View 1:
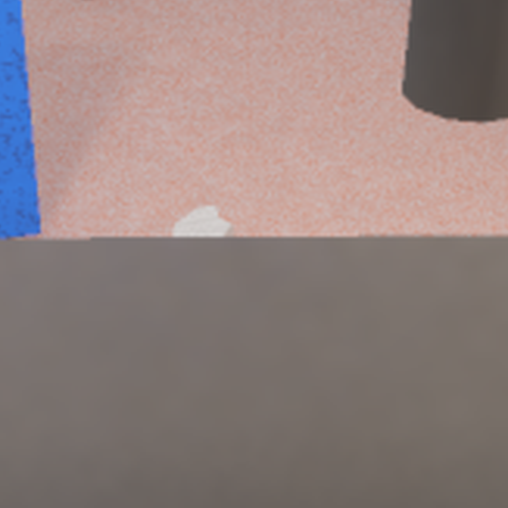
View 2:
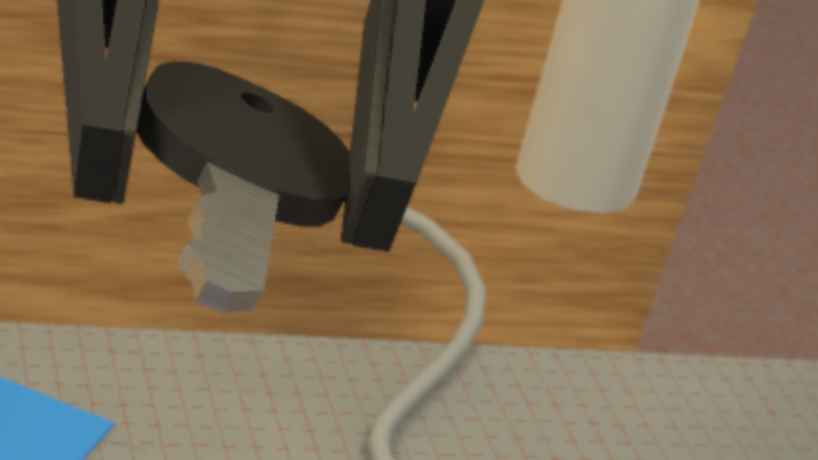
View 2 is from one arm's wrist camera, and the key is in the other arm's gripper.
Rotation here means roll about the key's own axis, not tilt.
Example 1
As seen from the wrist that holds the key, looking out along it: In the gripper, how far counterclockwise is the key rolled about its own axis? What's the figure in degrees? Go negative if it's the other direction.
15
